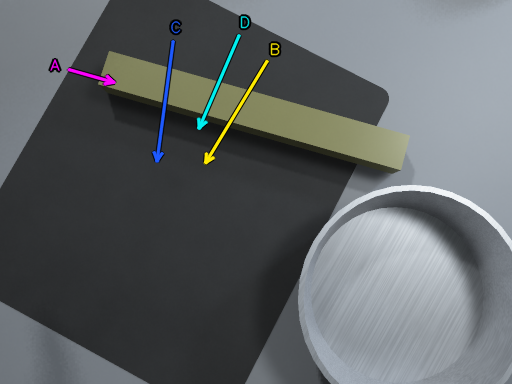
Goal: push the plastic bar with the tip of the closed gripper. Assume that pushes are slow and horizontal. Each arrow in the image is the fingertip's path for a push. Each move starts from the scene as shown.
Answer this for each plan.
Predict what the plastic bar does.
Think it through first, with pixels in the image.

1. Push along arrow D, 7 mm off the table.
Center of mass: [253, 113]
Path: [239, 35] to [199, 127]
Looking along the push, its line passes 31 mm right of the center of mass.
Pushing on the right turns it counterclockwise.
Answer: It slides, and turns counterclockwise by about 20° (seen from above).

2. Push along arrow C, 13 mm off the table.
Center of mass: [253, 113]
Path: [173, 41] to [157, 160]
Looking along the push, its line passes 62 mm right of the center of mass.
Pushing on the right turns it counterclockwise.
Answer: It slides, and turns counterclockwise by about 35° (seen from above).
